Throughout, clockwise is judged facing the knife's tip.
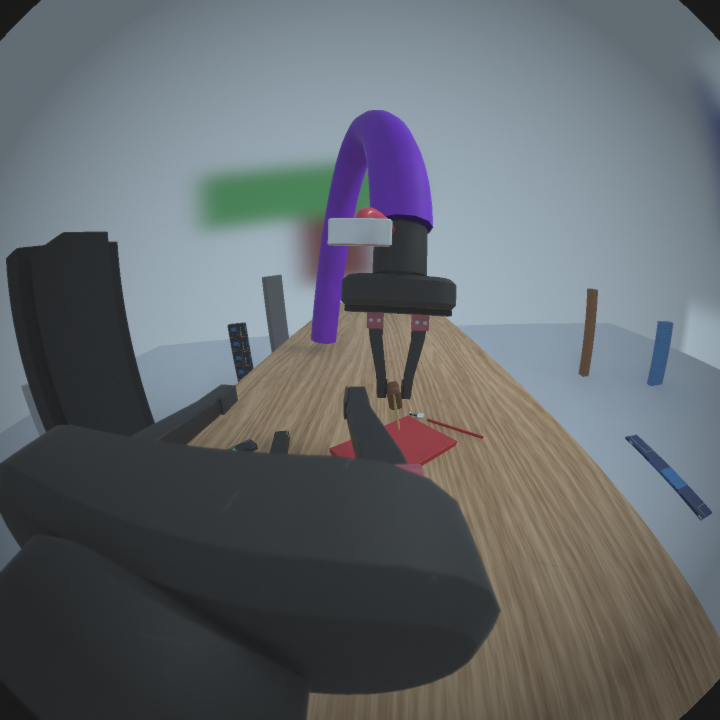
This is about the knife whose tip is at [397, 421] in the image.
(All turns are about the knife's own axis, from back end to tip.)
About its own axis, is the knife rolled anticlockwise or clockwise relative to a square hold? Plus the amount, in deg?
anticlockwise, 13°
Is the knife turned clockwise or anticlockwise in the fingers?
anticlockwise
